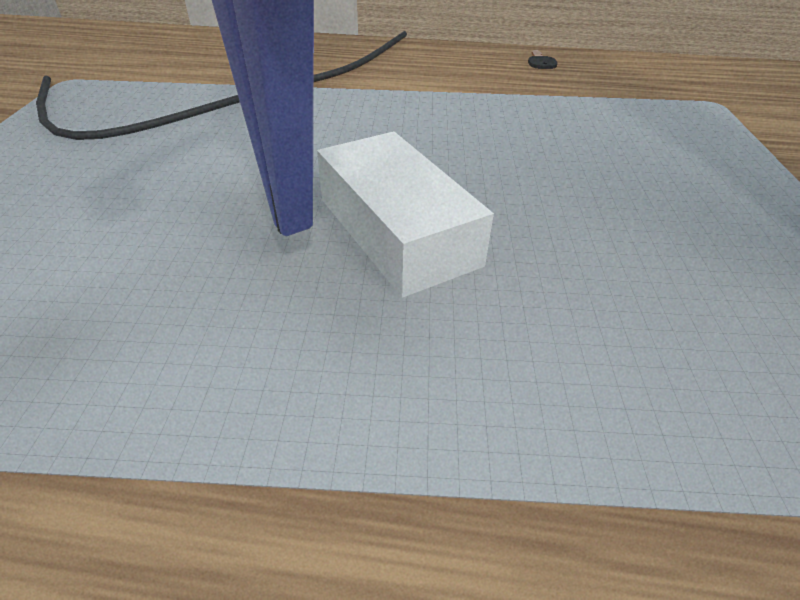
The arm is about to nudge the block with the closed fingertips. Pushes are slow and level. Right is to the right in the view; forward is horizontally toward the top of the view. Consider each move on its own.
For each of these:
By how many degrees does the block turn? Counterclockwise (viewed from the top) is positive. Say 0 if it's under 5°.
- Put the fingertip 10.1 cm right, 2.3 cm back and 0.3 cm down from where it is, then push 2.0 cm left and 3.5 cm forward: 8
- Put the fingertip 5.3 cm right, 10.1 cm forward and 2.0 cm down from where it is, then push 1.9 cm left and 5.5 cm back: 33
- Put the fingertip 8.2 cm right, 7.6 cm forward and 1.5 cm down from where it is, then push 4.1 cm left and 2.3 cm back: 24
